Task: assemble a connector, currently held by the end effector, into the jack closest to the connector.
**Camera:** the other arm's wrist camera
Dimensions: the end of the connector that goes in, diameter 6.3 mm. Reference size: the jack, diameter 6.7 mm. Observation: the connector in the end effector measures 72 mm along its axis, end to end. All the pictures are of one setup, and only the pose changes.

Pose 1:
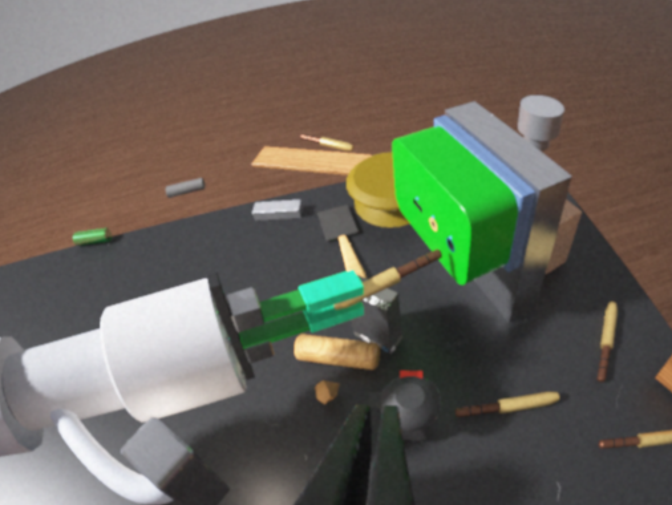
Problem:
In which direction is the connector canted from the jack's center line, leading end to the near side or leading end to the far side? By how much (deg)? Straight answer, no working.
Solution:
Near side, 5°
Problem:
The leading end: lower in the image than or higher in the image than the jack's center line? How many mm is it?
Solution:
Lower, 2.1 mm
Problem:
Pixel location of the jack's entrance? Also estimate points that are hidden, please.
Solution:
[450, 244]
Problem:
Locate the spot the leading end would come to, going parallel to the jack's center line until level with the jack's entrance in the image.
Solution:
[449, 249]

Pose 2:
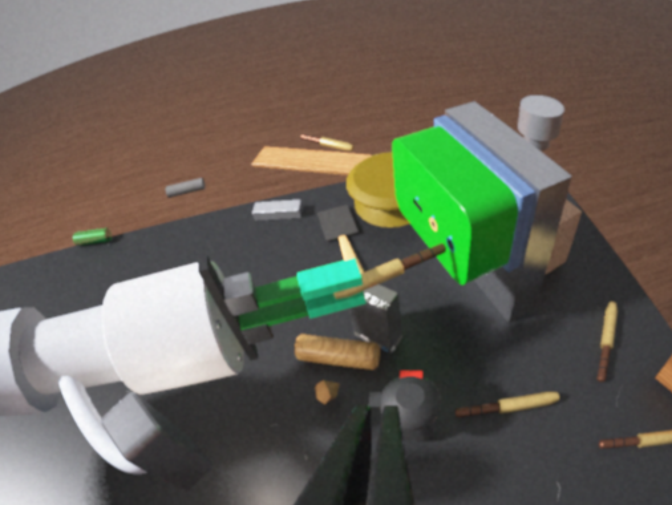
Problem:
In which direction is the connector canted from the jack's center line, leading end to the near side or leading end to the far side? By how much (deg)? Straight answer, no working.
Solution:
0°
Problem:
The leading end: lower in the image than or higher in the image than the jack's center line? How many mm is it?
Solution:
0.0 mm
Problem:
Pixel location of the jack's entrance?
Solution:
[450, 244]
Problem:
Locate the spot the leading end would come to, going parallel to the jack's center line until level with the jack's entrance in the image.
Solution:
[450, 244]

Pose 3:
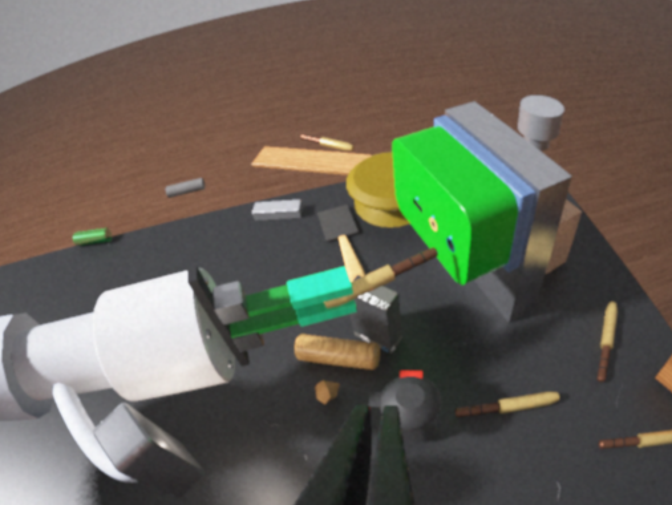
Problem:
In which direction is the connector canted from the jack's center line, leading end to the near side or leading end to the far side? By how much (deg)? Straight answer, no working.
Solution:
Near side, 3°
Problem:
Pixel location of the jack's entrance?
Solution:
[450, 244]
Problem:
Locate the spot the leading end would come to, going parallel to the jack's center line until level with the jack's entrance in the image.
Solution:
[452, 244]
